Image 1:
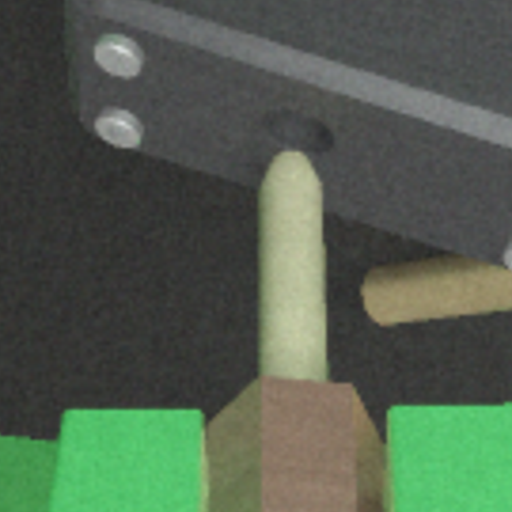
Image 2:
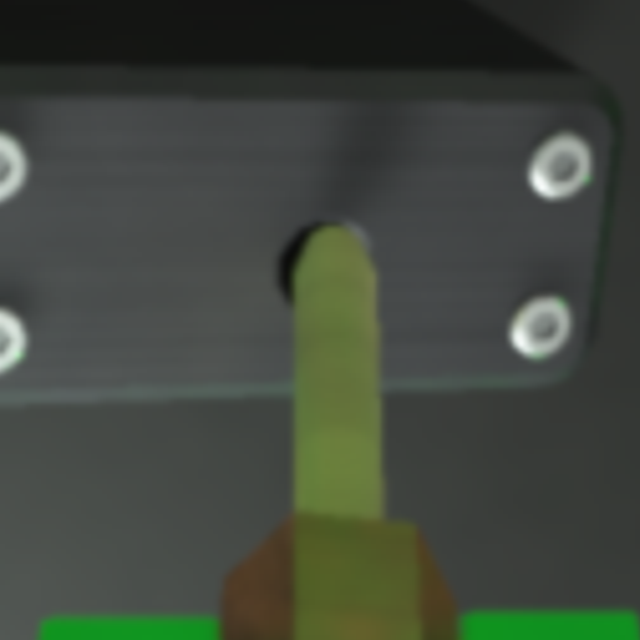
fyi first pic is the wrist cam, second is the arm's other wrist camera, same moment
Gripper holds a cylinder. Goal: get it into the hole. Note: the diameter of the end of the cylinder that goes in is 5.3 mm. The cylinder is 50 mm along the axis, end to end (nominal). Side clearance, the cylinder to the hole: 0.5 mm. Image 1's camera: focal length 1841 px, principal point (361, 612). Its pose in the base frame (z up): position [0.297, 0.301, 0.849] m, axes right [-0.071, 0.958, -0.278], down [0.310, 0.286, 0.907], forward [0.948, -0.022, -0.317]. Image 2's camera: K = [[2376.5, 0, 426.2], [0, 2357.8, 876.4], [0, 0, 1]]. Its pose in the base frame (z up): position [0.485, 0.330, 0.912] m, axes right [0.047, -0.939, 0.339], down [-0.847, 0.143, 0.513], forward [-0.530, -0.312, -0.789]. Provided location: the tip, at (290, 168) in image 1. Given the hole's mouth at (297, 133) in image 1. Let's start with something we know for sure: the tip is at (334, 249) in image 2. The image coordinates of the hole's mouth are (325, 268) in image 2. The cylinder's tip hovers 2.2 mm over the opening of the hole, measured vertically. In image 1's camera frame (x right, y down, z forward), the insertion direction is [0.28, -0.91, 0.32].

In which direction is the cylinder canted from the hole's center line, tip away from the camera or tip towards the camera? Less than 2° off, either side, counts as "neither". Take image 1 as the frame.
away

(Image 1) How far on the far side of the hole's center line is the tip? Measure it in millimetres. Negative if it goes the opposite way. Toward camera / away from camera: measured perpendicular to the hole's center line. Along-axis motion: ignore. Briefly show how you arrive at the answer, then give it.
Image 1: tip at (290, 168), hole at (297, 133)
Image 2: tip at (334, 249), hole at (325, 268)
Let g be the gap along the axis, d the offset away from image 1's camera, and s the offset to the right in image 1
s ≈ 0.4 mm
In image 1 it looks 2.9 mm out along the axis: 0.85 g + 0.53 d = 2.9
In image 2 it looks -0.4 mm out along the axis: 0.43 g - 0.55 d - 0.72 s = -0.4
Solving: g = 2.2 mm, d = 1.9 mm
So: 1.9
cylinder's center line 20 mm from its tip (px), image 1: (293, 327)
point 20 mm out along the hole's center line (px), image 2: (426, 369)
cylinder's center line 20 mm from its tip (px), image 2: (338, 453)
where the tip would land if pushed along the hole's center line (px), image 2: (324, 239)
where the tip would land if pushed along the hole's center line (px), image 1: (298, 146)
